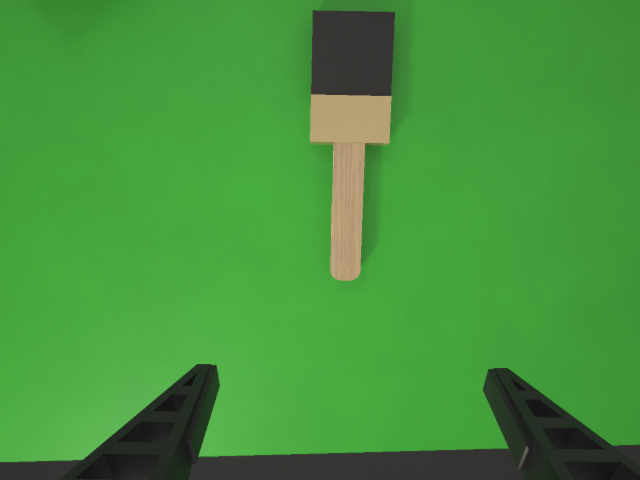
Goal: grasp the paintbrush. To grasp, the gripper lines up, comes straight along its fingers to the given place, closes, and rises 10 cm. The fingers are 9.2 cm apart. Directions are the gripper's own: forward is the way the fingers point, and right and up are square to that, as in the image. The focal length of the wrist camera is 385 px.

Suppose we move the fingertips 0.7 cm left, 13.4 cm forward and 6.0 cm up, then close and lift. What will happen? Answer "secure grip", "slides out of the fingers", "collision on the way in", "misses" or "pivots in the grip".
secure grip
